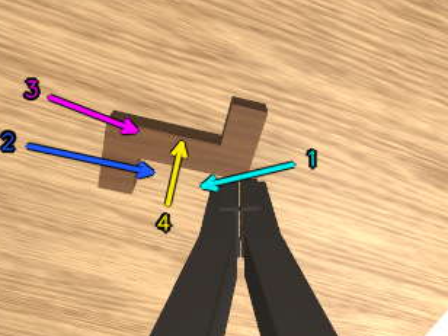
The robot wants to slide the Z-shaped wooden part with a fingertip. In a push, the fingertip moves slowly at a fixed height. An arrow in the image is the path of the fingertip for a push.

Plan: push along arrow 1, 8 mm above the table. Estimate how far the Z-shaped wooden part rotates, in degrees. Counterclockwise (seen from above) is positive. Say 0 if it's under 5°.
-21
